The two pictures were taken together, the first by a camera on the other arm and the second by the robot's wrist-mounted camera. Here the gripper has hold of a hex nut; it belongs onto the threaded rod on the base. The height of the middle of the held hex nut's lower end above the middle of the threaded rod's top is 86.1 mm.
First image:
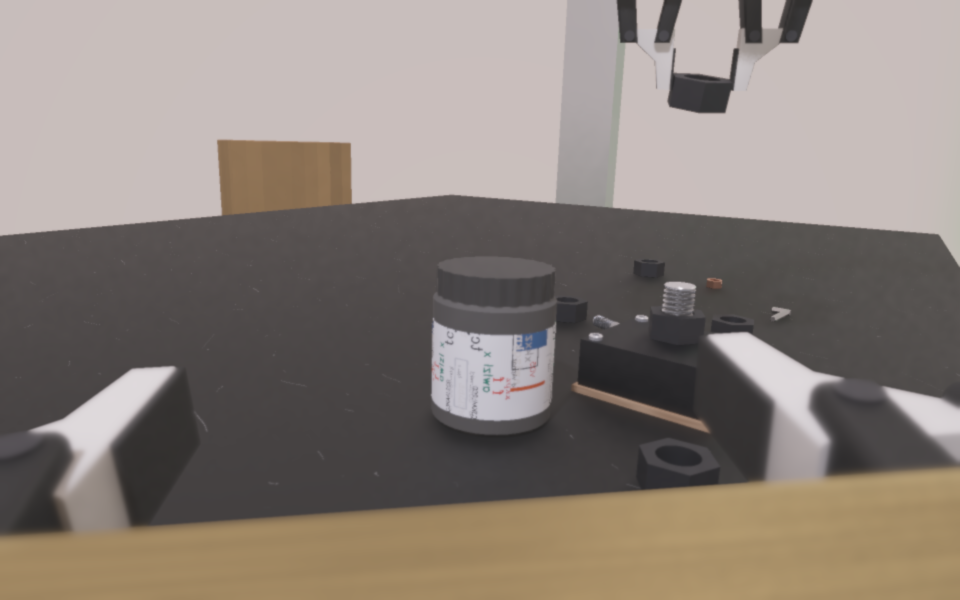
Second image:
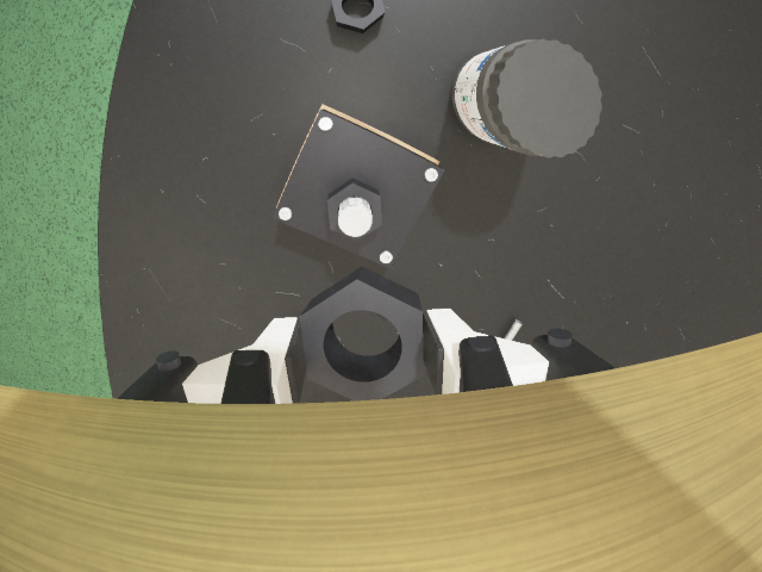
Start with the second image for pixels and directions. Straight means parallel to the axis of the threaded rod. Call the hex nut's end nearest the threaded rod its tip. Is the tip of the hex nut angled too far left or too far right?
Too far right
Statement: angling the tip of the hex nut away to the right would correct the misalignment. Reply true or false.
false
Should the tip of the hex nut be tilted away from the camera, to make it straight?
No
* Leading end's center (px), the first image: x=695, y=107
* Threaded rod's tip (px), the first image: x=680, y=284
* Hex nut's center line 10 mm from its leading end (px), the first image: x=700, y=85
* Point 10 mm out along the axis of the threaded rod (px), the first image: x=682, y=265
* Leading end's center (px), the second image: x=366, y=325
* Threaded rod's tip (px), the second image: x=355, y=221
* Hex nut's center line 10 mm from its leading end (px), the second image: x=363, y=340
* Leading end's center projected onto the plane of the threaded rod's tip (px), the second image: x=359, y=219
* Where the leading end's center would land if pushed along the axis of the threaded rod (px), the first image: x=676, y=284
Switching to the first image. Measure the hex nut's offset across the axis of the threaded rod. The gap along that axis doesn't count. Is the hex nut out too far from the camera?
No
